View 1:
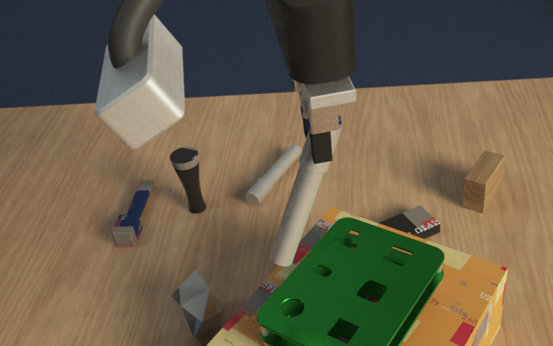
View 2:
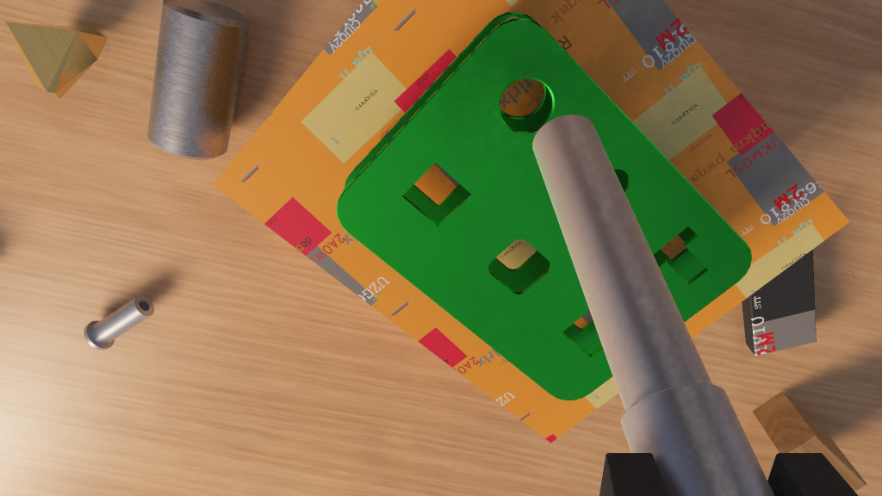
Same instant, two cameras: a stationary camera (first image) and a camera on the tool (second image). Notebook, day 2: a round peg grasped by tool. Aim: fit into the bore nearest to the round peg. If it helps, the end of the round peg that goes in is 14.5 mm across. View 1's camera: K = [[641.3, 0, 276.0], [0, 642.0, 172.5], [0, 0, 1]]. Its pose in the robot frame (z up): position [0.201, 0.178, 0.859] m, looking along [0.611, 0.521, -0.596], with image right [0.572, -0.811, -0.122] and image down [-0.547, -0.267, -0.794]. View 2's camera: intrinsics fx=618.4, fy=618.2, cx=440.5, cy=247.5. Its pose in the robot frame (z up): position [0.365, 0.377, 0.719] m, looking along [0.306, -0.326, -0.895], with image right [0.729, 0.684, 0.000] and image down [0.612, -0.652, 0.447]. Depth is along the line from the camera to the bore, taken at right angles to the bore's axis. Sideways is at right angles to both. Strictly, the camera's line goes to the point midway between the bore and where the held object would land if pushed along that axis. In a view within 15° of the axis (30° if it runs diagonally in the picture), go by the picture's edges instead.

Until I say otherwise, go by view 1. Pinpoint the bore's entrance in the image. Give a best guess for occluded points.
(292, 307)
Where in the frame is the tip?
(280, 259)
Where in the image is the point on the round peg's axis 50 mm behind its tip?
(304, 188)
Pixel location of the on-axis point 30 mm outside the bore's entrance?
(286, 274)
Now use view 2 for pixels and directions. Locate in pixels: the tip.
(563, 139)
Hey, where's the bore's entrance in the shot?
(526, 106)
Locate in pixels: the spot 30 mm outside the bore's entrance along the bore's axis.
(541, 135)
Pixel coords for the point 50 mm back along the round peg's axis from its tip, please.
(639, 326)
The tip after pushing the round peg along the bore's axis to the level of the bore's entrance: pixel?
(538, 98)
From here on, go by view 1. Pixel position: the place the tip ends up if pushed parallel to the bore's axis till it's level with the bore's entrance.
(288, 304)
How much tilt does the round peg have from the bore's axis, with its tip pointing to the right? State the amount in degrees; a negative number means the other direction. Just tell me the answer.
-24
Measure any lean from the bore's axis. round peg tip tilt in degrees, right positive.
-24
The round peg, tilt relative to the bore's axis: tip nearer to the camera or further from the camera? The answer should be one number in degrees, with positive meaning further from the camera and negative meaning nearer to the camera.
-10
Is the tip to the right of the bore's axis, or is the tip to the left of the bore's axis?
left
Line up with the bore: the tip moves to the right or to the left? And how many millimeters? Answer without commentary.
right, 2.2 mm
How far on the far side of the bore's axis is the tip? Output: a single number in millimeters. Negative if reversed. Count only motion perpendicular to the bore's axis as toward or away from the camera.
3.3
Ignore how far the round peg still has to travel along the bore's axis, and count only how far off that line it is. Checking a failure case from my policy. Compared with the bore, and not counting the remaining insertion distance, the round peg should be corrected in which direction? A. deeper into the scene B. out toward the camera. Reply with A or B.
B
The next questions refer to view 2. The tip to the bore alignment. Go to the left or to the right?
left
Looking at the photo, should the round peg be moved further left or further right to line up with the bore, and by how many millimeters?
Further left, 4.0 mm
